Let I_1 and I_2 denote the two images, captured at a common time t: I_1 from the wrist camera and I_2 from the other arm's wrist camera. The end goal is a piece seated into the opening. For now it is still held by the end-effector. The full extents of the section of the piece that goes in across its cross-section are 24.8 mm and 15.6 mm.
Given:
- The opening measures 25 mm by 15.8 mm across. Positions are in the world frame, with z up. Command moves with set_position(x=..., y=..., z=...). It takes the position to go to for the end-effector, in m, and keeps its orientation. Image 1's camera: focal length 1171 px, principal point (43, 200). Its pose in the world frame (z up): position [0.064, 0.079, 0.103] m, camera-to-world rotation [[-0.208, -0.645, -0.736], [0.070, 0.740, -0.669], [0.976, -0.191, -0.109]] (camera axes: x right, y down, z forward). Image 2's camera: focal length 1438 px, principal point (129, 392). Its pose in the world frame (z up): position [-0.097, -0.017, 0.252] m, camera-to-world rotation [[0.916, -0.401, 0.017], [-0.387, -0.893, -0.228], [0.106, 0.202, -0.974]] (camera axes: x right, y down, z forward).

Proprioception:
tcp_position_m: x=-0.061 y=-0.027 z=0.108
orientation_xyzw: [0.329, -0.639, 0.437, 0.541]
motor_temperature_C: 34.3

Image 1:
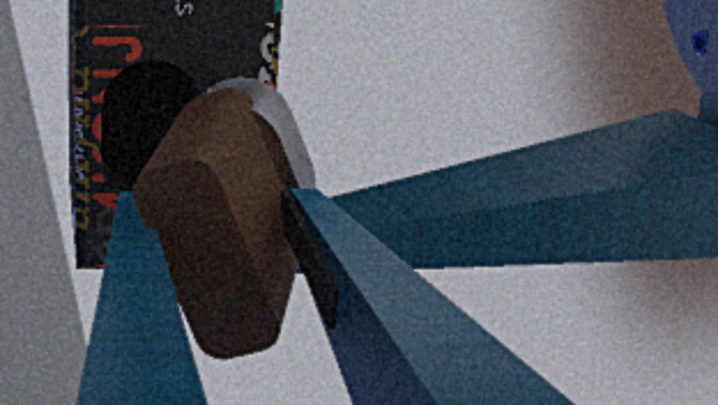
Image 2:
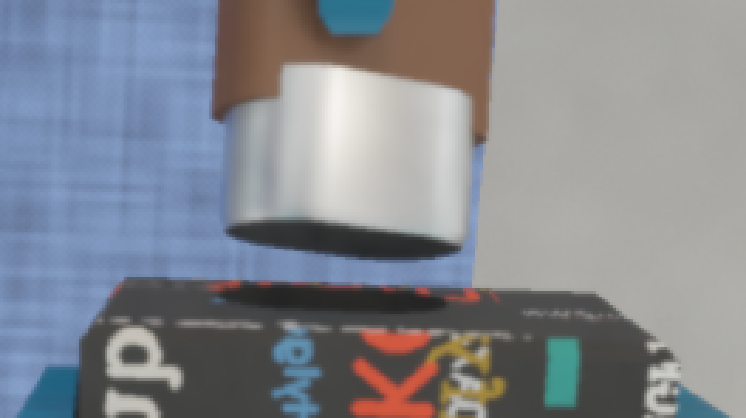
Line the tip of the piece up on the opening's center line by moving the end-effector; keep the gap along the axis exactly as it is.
set_position(x=-0.058, y=-0.028, z=0.093)
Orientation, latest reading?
[0.329, -0.639, 0.437, 0.541]
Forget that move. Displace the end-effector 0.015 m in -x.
set_position(x=-0.076, y=-0.027, z=0.108)
